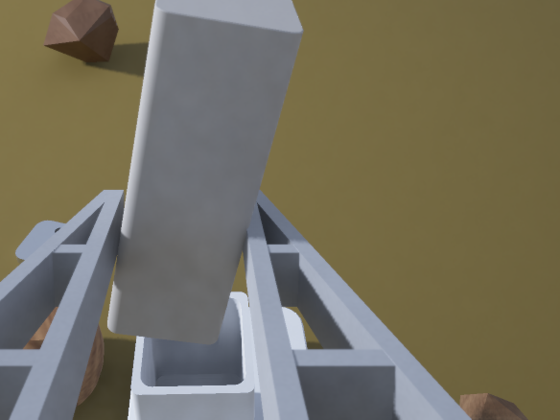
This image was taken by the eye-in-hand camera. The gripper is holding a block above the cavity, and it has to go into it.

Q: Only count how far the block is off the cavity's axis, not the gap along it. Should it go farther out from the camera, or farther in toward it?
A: Farther out from the camera, 4 mm.
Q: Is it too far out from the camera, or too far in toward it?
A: Too far in toward the camera, 4 mm.
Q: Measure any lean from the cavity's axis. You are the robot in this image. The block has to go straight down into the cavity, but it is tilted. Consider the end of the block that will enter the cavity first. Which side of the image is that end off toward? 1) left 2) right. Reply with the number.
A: 1
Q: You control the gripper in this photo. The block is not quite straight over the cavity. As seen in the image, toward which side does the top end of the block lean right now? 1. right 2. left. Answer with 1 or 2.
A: 1
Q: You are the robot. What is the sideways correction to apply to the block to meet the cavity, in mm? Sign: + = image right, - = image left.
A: +6 mm
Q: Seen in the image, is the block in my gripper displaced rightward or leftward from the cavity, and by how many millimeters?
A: Leftward, 6 mm
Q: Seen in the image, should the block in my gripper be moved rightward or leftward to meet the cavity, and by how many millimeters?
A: Rightward, 6 mm
